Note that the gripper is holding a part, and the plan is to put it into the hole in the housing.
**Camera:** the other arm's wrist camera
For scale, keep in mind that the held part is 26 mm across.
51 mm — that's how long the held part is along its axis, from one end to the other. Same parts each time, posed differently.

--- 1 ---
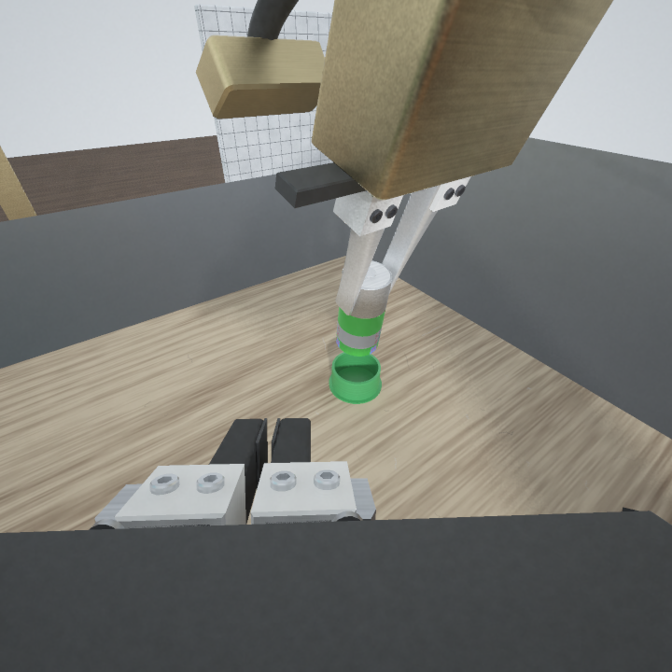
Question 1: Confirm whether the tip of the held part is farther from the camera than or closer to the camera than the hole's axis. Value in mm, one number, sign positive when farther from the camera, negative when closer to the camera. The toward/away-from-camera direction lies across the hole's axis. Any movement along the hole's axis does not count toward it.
+2.4
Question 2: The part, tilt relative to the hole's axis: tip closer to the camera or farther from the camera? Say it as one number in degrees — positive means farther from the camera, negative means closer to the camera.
+6
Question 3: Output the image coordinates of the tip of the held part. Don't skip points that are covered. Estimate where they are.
(357, 340)
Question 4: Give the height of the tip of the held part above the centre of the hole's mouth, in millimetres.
19.1 mm

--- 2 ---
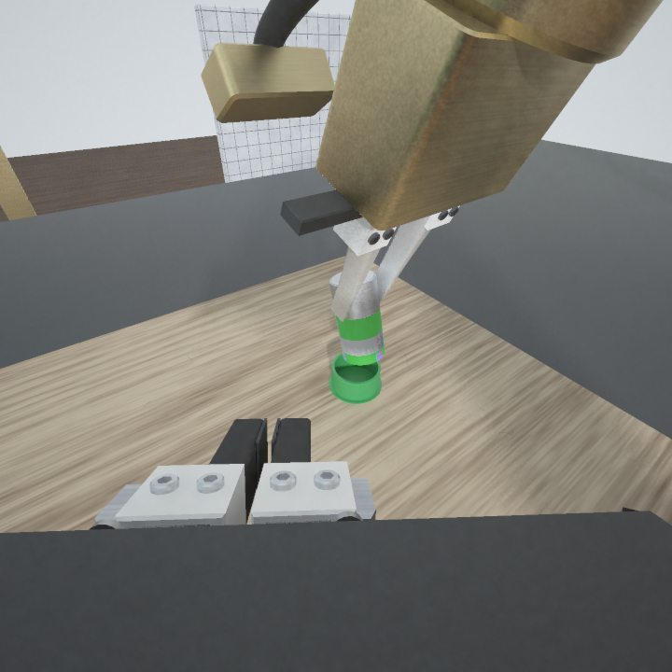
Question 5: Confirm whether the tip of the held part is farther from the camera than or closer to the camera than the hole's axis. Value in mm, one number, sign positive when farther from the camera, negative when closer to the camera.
-1.5
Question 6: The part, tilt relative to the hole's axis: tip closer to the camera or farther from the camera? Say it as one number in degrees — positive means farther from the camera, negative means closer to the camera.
-9
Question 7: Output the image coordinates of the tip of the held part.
(364, 353)
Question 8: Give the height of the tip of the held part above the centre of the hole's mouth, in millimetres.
12.5 mm

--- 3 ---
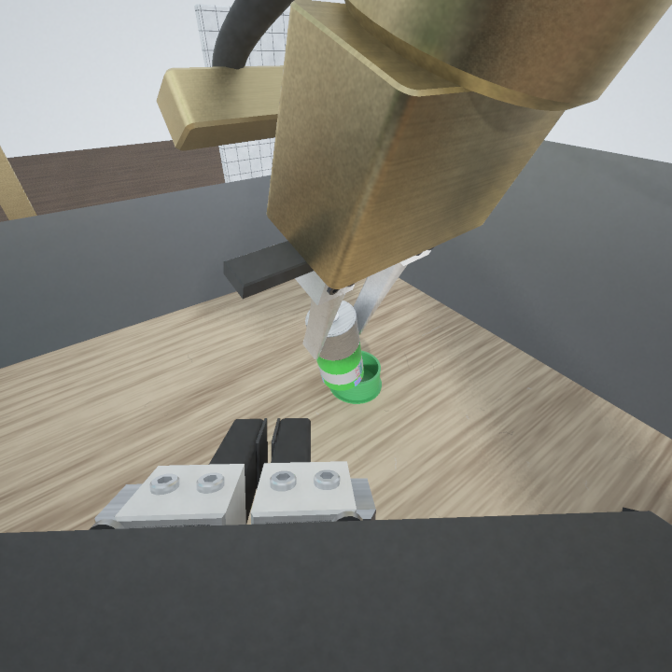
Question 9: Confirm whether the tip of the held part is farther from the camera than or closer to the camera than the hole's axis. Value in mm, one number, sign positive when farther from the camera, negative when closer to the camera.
-11.3
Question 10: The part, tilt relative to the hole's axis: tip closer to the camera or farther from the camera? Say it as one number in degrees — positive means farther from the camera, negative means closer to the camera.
+11
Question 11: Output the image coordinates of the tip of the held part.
(342, 372)
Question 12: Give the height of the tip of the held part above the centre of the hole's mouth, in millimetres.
4.8 mm

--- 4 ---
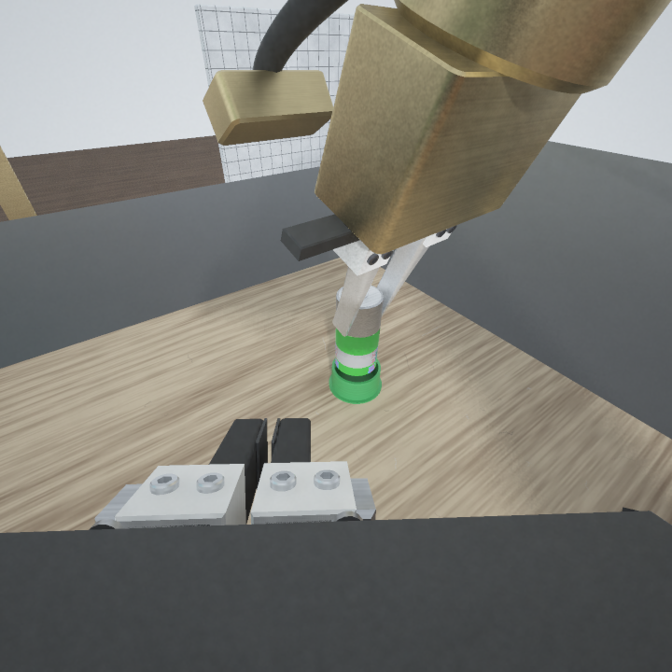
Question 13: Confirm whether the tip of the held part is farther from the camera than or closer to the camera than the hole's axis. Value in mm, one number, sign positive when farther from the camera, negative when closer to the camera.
+0.3
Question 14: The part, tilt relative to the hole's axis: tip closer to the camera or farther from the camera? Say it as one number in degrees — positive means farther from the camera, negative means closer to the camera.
0
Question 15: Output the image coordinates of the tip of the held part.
(355, 361)
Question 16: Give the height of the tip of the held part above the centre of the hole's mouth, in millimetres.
3.5 mm

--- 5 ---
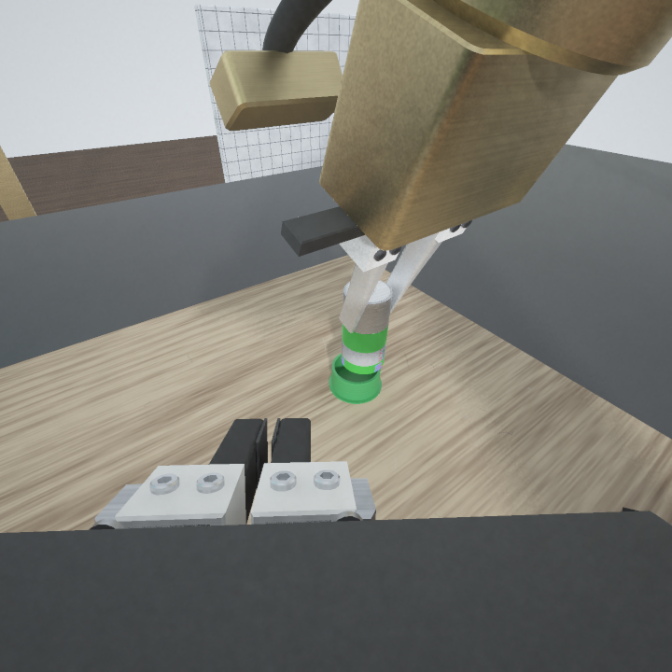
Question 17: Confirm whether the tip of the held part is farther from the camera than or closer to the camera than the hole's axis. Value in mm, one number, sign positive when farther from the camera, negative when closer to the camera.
-3.9
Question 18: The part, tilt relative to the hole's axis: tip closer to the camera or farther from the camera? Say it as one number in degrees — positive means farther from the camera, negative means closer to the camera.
0
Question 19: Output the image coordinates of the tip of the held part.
(362, 359)
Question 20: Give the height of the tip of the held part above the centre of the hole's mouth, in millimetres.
9.5 mm

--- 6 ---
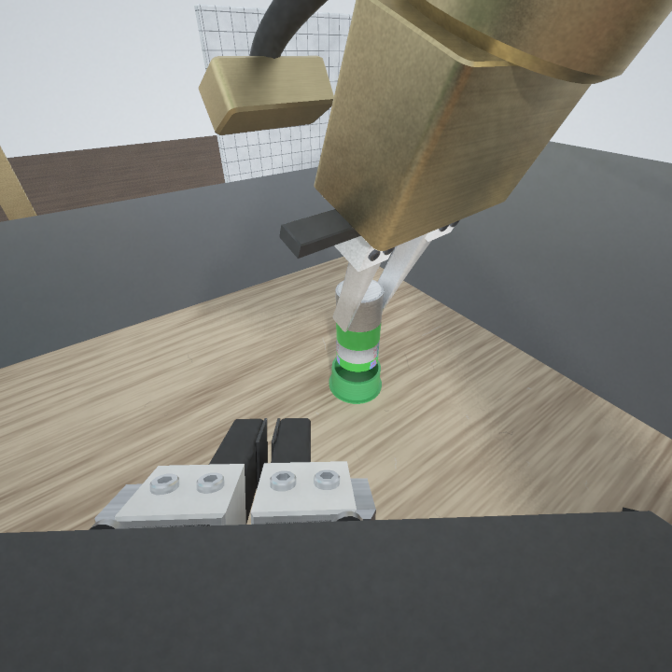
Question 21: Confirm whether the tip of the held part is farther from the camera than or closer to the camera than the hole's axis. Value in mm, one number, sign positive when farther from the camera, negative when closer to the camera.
-0.2
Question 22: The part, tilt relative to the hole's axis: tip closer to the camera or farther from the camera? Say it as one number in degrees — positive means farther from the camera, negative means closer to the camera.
0
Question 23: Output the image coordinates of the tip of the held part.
(357, 357)
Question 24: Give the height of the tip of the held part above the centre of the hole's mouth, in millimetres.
7.5 mm

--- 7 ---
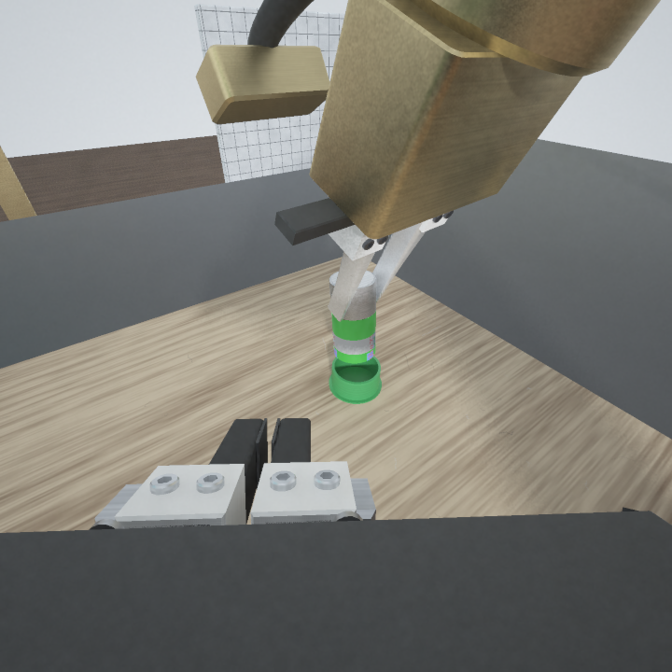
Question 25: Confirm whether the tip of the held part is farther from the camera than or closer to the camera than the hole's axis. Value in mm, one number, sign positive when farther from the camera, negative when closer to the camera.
+2.6
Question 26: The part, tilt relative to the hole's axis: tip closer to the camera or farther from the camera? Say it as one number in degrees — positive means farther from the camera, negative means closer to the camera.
-5
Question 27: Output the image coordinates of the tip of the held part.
(354, 351)
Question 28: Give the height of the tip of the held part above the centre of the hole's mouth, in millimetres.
10.4 mm
